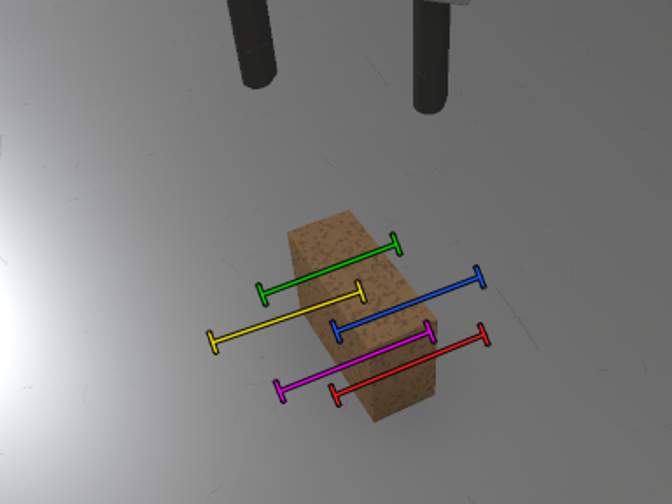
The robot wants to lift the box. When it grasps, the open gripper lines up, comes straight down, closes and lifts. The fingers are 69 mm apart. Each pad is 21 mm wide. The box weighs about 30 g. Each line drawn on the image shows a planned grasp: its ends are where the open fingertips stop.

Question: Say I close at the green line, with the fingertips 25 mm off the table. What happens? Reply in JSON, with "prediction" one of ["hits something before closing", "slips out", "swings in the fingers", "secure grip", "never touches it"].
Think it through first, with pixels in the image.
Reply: Open fingertips: (262, 294) and (396, 244)
Way in: clear.
The fingers overlap it by 24 mm from their tips.
Width at the pads: 30 mm
Once gripped, the pads press on it head-on.
Weight: about 30 g
Center of mass: (361, 314), 33 mm horizontally from the middle of where it's gripped
The pads can hold that.
Answer: {"prediction": "secure grip"}
